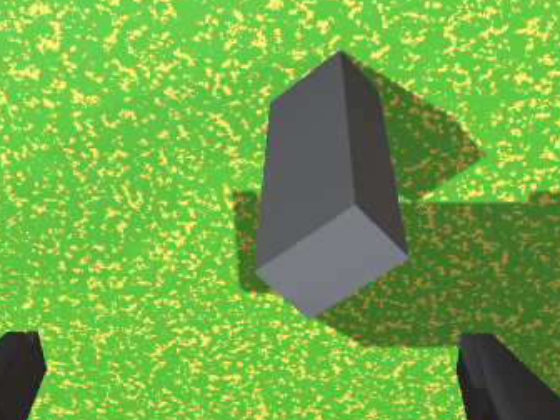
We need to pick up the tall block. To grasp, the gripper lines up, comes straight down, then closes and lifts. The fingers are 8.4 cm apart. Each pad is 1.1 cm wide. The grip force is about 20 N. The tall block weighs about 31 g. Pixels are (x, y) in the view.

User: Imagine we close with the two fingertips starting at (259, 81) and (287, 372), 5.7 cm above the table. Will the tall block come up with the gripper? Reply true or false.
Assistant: false
